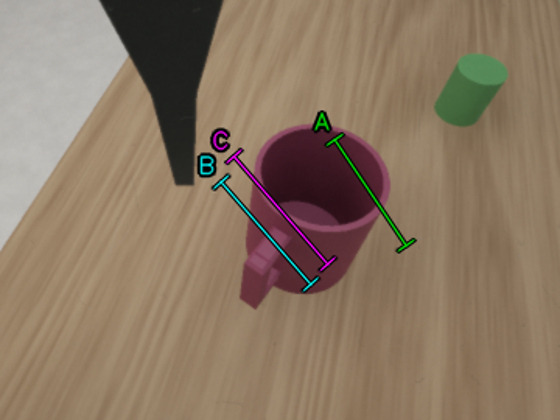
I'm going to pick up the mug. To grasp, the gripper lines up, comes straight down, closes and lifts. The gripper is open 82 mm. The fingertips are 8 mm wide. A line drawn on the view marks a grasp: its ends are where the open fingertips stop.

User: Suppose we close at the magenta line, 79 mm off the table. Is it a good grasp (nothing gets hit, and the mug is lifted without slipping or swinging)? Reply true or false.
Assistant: false
